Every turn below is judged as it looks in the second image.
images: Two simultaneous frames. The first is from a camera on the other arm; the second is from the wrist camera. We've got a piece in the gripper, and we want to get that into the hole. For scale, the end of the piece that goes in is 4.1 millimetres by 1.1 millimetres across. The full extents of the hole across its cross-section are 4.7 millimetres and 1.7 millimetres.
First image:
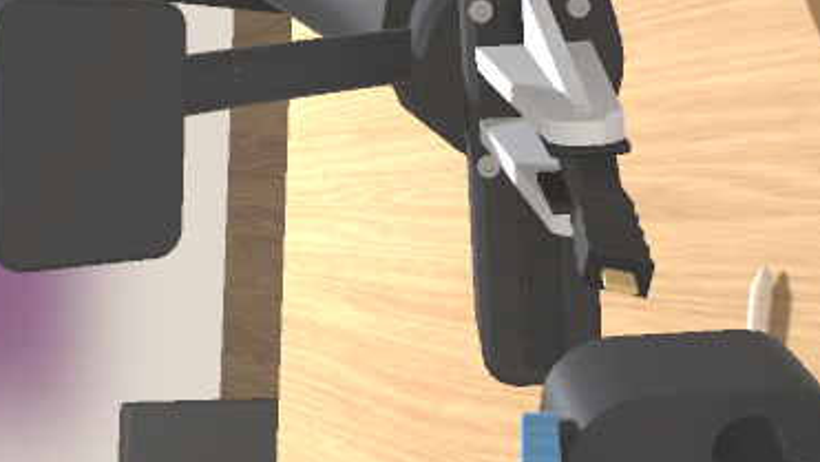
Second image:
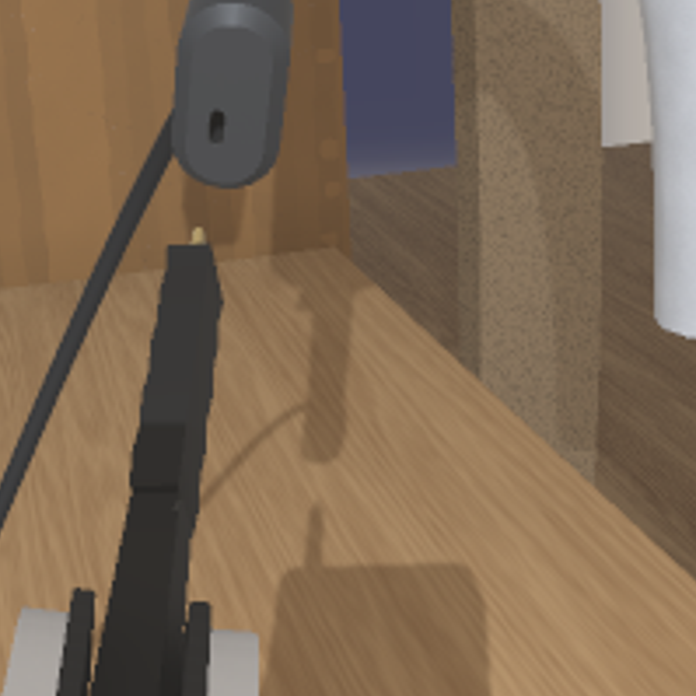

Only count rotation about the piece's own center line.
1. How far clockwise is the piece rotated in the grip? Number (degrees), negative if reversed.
-15
